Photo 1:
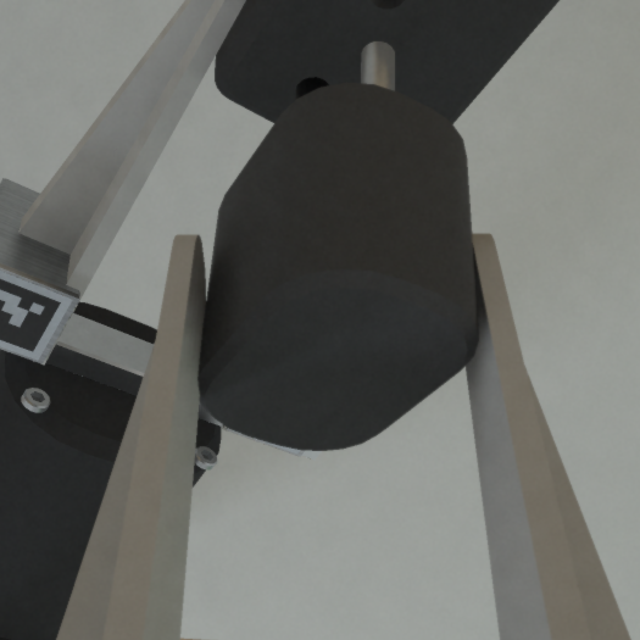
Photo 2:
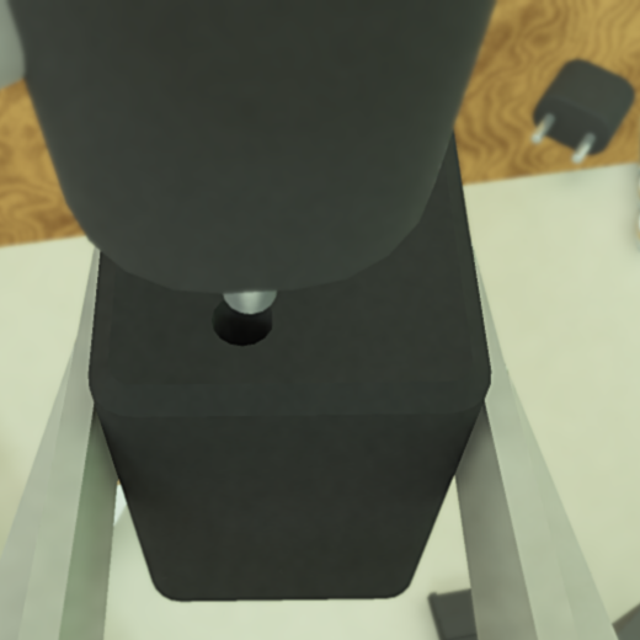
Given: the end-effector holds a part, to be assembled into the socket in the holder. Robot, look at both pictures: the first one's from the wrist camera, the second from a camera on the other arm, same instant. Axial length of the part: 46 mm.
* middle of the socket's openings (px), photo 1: [349, 43]
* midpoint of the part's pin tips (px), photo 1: [341, 101]
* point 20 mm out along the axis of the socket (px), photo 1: [358, 122]
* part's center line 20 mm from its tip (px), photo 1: [336, 208]
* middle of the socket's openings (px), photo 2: [242, 236]
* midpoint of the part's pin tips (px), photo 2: [241, 189]
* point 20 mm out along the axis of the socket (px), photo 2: [237, 74]
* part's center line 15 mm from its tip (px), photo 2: [240, 75]
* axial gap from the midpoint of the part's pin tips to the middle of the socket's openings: 10.4 mm
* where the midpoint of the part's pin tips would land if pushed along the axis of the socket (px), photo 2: [244, 263]
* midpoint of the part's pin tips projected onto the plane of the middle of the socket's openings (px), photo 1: [337, 61]

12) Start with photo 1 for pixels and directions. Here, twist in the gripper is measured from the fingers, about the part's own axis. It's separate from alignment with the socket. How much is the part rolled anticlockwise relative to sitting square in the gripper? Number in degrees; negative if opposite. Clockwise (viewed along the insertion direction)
-29

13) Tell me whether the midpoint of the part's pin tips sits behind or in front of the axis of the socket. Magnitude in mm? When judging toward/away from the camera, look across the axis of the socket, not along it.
2.6 mm behind

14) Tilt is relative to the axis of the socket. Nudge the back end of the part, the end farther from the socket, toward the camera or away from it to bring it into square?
Toward the camera

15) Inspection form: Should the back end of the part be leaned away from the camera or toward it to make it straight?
The back end should be leaned 8° toward the camera.

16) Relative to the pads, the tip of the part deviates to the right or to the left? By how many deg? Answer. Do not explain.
3 degrees right

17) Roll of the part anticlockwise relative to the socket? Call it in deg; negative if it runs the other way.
4

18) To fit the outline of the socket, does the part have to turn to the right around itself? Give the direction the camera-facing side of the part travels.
yes

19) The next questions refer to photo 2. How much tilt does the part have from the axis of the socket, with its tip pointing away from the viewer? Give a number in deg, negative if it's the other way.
10

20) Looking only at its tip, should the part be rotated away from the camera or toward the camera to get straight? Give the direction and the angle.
Toward the camera, 10°
